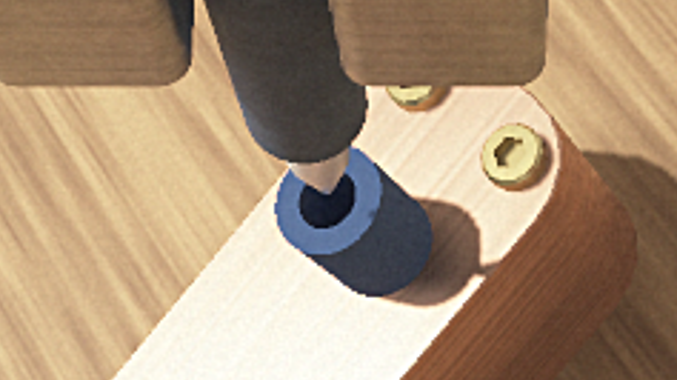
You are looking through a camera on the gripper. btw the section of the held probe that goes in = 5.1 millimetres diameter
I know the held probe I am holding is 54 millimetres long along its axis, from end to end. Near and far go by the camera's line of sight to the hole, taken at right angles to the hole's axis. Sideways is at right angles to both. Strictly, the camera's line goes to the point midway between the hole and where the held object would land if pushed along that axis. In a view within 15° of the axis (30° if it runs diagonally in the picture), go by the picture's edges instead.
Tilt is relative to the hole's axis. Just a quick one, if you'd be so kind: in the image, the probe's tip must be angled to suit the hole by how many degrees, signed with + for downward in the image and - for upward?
-13°
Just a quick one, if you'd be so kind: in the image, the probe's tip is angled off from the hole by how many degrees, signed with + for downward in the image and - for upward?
+13°
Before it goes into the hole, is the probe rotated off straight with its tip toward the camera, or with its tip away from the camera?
It's rotated with its tip away from the camera.
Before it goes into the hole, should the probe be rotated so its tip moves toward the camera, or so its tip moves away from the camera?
It should be rotated so its tip moves toward the camera.
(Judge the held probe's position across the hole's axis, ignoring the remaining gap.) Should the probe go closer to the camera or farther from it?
Farther
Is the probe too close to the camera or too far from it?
Too close
